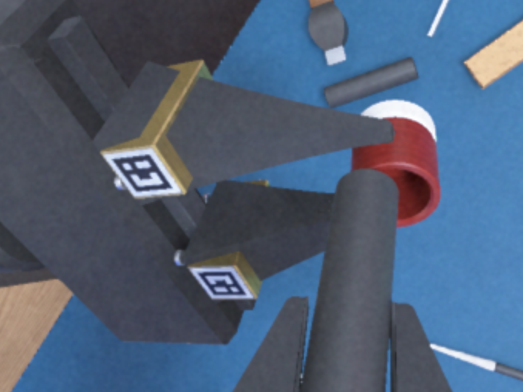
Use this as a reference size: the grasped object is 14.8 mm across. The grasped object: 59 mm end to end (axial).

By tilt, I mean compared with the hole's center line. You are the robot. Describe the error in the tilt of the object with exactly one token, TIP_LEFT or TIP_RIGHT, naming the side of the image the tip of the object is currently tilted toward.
TIP_RIGHT
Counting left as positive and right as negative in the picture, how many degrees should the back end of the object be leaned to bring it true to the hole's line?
-4°
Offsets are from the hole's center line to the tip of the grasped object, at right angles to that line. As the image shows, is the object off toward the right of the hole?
No
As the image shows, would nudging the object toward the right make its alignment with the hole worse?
No
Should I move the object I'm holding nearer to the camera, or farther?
I should move it farther.
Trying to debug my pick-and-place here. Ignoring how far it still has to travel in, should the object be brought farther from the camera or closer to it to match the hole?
Farther
